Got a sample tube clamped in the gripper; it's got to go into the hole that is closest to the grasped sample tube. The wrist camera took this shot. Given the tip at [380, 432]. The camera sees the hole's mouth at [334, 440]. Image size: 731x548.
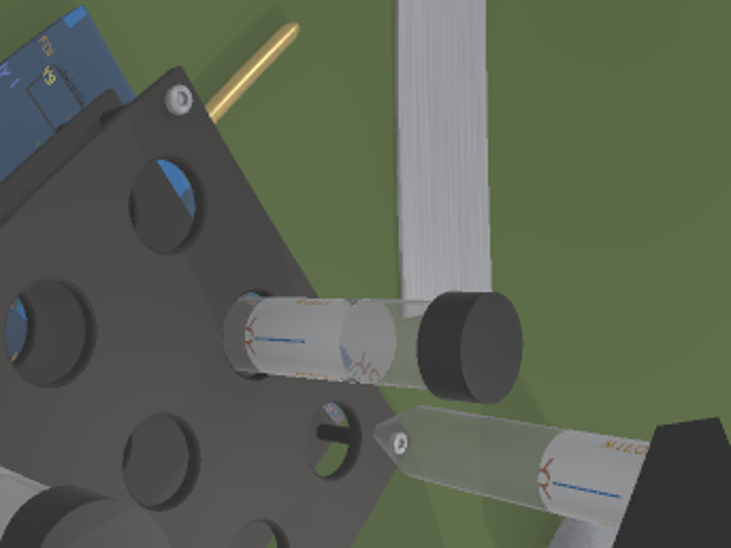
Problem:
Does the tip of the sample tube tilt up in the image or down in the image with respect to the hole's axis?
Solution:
up

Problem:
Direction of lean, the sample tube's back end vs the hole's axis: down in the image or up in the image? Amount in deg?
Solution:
down, 3°

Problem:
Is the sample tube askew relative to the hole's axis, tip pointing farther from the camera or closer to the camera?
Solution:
farther
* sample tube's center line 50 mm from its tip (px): [533, 465]
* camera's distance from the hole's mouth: 21.8 cm
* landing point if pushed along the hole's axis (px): [339, 426]
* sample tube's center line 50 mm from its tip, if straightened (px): [557, 455]
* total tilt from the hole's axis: 10°
